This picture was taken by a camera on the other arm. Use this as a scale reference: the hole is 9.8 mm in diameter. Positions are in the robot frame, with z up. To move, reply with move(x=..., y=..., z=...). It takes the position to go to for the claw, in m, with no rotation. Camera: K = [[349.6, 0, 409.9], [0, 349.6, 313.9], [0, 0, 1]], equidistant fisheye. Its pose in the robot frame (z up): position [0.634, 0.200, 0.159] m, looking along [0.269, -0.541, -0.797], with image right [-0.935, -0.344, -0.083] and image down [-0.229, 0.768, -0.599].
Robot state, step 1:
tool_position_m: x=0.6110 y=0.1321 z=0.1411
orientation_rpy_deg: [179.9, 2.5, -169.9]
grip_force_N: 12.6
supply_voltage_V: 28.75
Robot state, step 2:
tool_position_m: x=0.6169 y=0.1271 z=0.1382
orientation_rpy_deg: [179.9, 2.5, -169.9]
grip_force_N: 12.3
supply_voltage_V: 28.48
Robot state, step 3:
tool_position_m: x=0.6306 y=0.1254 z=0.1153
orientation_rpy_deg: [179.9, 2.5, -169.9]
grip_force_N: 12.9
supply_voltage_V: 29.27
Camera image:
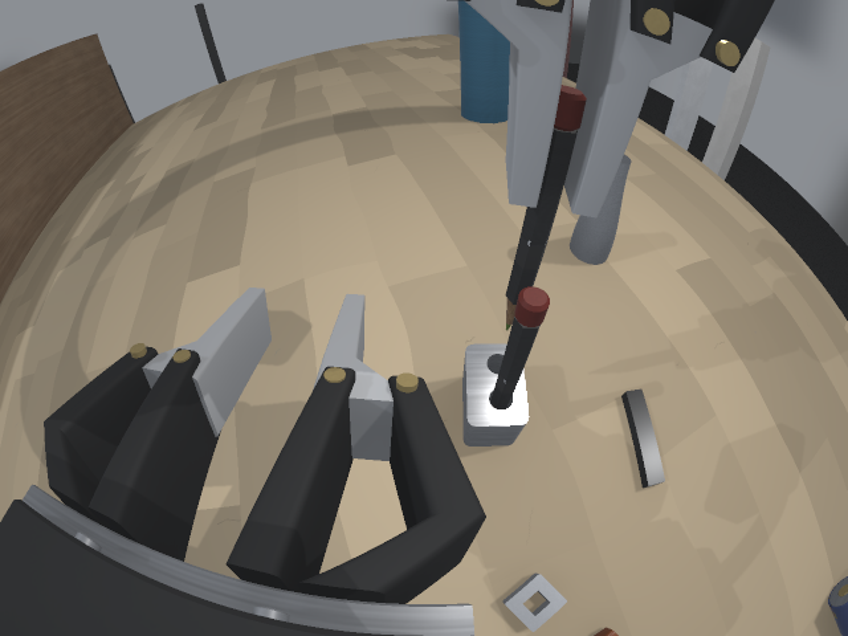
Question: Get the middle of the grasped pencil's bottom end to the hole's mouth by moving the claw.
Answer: move(x=0.6305, y=0.1262, z=0.0910)
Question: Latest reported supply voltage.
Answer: 29.27 V
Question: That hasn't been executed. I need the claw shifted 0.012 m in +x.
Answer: move(x=0.6426, y=0.1254, z=0.1153)
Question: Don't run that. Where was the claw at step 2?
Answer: x=0.6169 y=0.1271 z=0.1382
